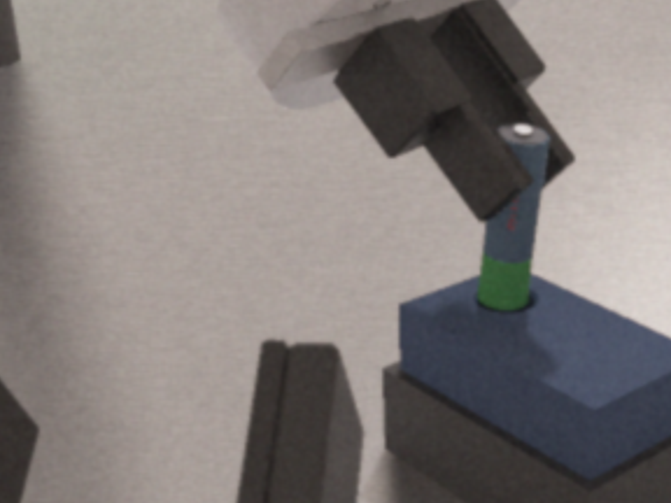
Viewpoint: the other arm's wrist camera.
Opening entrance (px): x=506, y=298
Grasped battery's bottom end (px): x=502, y=298
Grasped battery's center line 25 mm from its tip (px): x=512, y=219
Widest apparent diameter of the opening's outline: 58 px
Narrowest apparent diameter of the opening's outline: 25 px
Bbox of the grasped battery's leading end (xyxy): [477, 285, 527, 311]
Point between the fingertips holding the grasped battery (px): x=530, y=191
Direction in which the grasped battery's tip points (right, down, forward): [-0.13, 0.84, 0.52]
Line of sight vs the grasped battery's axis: 60.1 degrees

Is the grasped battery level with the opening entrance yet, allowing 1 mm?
Yes
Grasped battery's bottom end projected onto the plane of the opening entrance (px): x=502, y=300

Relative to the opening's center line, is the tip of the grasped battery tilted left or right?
Left

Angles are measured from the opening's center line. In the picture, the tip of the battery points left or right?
left

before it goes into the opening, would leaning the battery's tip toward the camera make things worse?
no

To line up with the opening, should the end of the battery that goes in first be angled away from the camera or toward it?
toward

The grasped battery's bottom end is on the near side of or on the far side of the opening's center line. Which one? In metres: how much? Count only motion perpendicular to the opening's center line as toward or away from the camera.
0.0017 m to the near side

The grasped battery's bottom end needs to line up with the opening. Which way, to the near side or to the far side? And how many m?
0.0017 m to the far side
